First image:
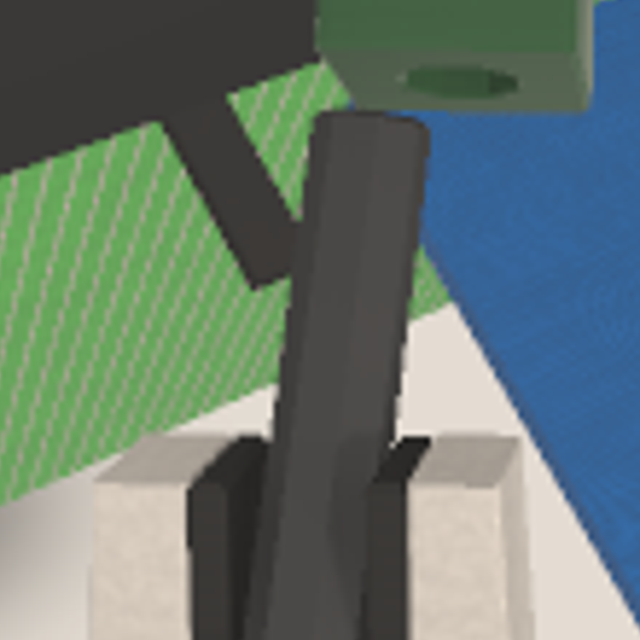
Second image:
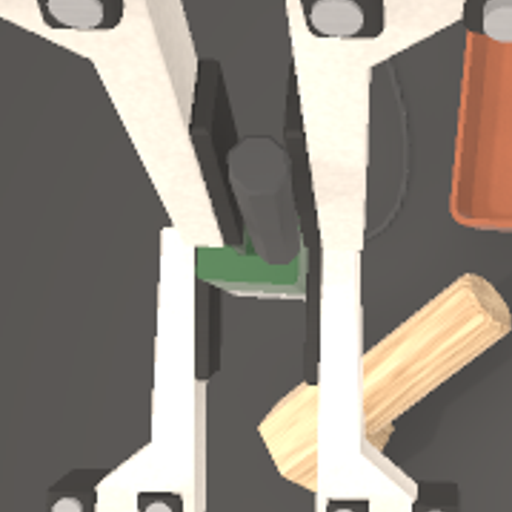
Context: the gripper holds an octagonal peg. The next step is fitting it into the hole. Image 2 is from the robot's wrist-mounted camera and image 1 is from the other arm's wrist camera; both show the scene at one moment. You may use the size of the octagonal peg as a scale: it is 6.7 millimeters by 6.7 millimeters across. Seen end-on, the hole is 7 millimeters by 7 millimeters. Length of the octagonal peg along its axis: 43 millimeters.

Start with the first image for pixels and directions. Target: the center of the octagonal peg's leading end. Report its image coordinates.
x=373, y=117

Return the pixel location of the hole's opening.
x=459, y=83

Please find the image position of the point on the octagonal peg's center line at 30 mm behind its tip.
x=309, y=622

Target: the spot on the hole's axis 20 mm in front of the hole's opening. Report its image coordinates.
x=444, y=407

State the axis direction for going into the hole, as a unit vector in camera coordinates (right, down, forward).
[0.00, -0.97, 0.25]

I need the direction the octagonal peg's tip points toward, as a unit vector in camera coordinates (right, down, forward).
[0.09, -0.98, 0.17]

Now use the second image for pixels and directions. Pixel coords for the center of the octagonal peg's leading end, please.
x=278, y=243

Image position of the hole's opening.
x=249, y=231

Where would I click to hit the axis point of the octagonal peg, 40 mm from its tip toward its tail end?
x=260, y=171

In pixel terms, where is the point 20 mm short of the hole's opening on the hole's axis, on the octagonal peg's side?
x=224, y=210

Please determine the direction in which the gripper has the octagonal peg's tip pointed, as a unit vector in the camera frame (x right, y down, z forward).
[-0.11, 0.10, 0.99]

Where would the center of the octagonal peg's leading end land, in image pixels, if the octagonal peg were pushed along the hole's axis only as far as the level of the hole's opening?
x=280, y=245

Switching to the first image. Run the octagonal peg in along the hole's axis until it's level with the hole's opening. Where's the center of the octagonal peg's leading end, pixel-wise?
x=375, y=73

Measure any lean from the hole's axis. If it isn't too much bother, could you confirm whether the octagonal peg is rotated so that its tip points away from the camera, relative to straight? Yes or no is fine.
No

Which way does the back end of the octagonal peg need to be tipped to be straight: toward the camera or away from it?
The back end needs to be tipped toward the camera.

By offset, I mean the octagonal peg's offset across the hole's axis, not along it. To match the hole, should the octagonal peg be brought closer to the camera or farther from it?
Farther

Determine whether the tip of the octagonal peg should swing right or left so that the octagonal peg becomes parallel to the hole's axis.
left
